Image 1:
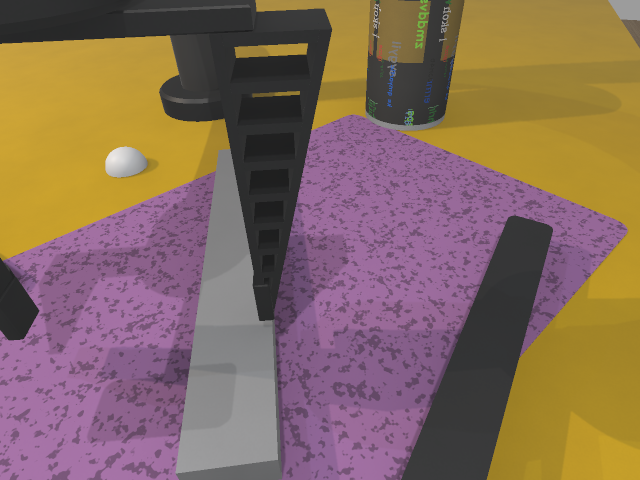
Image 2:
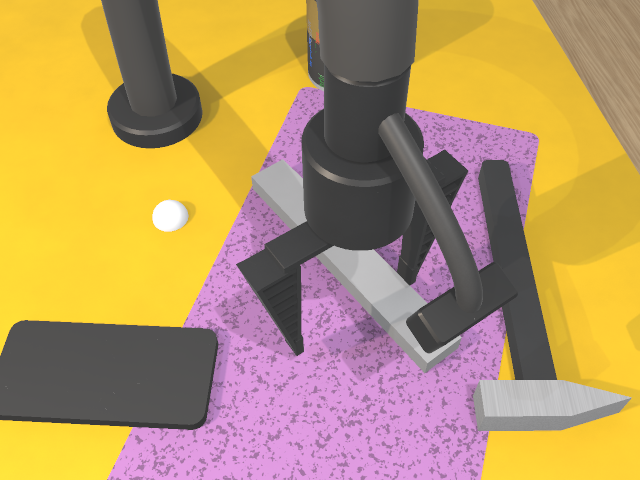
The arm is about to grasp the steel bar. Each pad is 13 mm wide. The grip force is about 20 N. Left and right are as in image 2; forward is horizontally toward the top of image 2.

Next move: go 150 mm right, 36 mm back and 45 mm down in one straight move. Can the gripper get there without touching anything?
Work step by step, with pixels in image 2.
Path of the gripper's tip: (352, 310) to (545, 380)
Height above the table: 26 mm to -20 mm
After 75 mm, a finger hits the hammer at (509, 302).
Answer: No.
